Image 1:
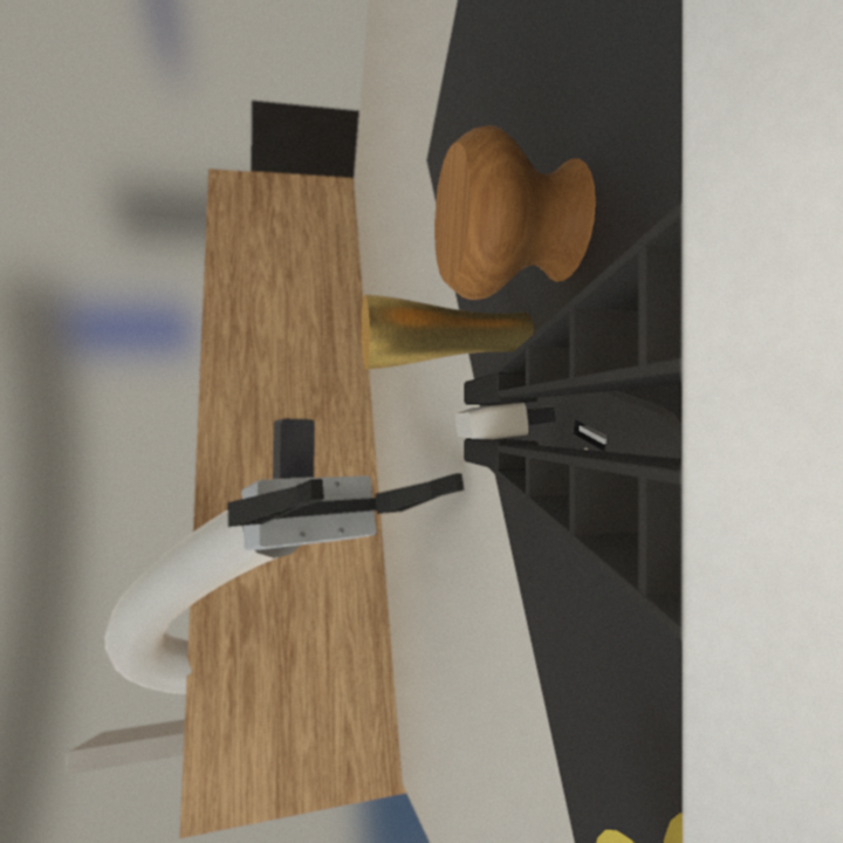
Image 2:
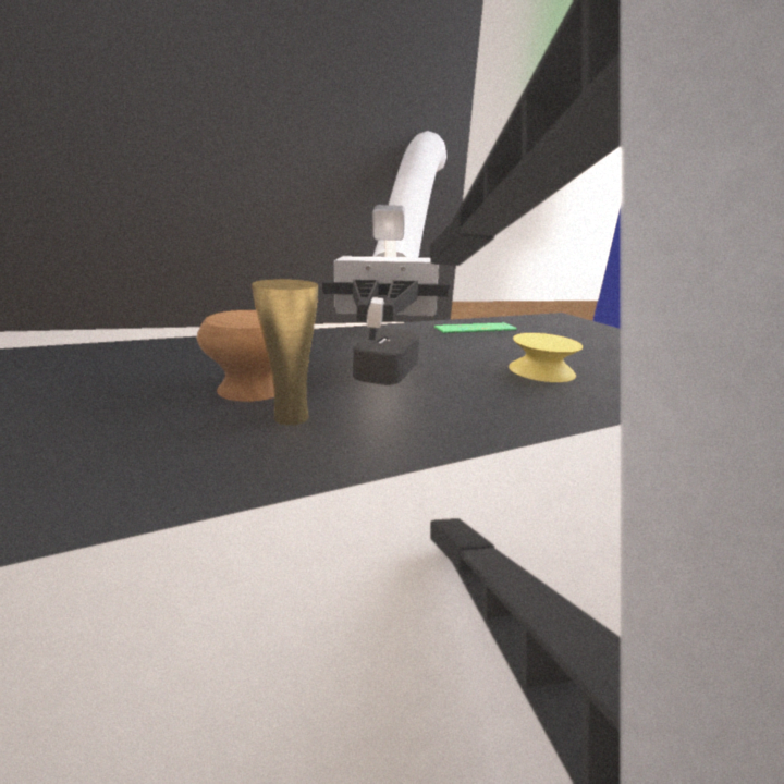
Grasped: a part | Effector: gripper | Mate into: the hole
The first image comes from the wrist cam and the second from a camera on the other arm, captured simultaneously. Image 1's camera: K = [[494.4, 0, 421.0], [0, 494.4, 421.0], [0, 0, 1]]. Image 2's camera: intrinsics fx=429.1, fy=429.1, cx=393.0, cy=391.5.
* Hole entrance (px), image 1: (589, 434)
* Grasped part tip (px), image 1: (543, 414)
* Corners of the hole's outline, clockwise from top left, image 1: (574, 419), (606, 435), (604, 452), (573, 434)
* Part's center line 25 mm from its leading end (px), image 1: (471, 424)
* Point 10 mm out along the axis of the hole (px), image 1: (558, 436)
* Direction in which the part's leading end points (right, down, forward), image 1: [0.97, -0.13, 0.19]
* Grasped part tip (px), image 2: (372, 336)
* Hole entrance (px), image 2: (382, 339)
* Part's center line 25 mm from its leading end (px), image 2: (376, 304)
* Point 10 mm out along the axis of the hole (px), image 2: (383, 327)
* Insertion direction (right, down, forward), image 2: [-0.05, 0.92, 0.38]
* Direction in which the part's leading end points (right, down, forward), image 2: [-0.14, 0.90, 0.41]
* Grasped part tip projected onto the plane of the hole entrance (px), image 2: (372, 345)
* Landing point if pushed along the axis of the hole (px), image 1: (561, 414)
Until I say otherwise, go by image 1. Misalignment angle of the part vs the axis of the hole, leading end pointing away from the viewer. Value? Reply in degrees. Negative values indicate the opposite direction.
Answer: -2
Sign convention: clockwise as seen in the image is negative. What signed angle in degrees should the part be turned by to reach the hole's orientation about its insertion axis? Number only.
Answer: -15
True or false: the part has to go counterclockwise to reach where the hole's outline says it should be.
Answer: False.
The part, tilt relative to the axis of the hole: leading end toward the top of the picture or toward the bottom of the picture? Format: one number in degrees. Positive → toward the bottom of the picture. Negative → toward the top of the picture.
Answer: -5
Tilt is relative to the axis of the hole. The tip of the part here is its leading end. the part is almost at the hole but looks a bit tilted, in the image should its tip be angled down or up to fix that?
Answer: its tip should be angled down.
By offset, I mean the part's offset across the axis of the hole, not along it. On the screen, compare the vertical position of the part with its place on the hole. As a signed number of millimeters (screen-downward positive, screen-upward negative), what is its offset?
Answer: -7 mm
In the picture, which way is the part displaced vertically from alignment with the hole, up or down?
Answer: Up
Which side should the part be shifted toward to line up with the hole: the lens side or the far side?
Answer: the lens side
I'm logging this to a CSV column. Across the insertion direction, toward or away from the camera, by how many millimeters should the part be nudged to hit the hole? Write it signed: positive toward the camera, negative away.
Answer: 16
